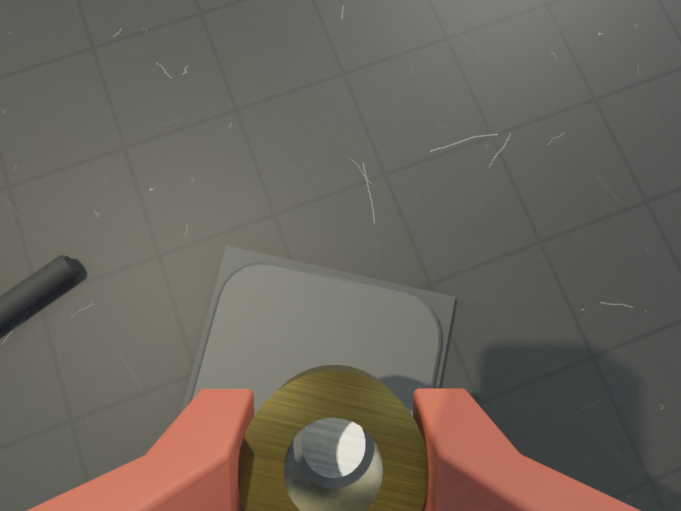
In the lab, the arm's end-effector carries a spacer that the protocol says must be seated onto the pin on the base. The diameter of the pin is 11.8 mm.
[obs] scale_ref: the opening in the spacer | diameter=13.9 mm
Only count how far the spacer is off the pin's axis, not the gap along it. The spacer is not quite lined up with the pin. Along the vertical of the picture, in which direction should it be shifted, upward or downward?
Downward
